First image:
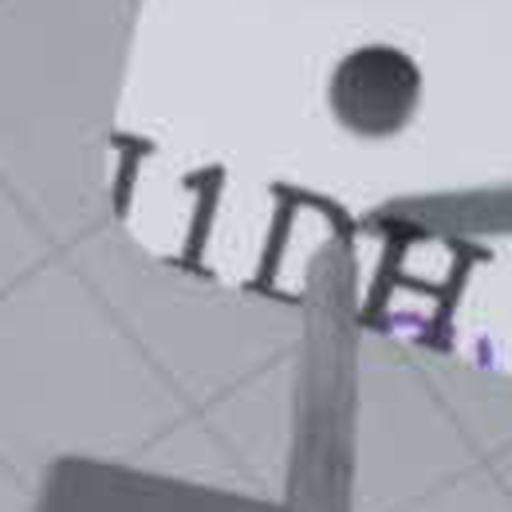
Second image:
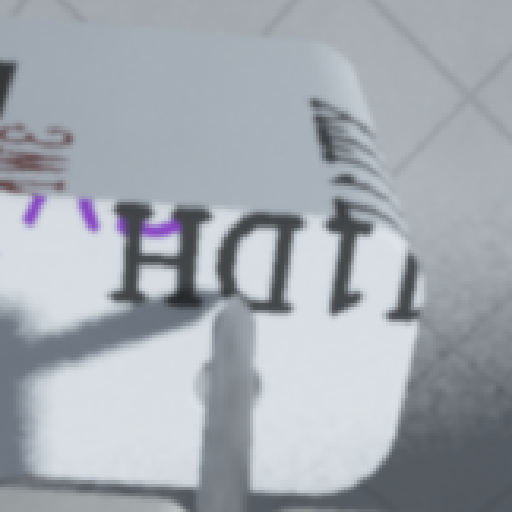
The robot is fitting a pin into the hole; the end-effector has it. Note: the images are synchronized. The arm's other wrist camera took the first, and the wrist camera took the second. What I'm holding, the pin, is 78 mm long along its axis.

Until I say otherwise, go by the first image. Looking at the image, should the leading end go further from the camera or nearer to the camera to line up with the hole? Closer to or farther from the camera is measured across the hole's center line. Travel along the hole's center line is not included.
Nearer
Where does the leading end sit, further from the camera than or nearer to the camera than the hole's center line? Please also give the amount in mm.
Further, 10.1 mm
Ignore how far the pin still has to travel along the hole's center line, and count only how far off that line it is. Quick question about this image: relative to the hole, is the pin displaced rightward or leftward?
It's displaced leftward.
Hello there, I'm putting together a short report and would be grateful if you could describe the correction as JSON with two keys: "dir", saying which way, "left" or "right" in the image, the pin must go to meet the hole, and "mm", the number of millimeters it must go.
{"dir": "right", "mm": 1.0}
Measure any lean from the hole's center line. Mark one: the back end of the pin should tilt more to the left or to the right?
left
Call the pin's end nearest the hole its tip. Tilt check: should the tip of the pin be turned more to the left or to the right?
right
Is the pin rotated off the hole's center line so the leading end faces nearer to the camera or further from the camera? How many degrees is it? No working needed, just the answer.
Nearer, 1°
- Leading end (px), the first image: (334, 235)
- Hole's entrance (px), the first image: (377, 93)
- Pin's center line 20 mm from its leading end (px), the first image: (326, 370)
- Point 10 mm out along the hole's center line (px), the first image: (367, 145)
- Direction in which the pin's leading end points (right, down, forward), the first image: [0.07, -0.62, 0.78]
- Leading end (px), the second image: (236, 296)
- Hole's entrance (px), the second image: (226, 388)
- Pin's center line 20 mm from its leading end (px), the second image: (229, 406)
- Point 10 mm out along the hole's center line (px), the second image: (229, 443)
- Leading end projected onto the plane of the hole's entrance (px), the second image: (235, 289)
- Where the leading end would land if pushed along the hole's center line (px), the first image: (335, 227)
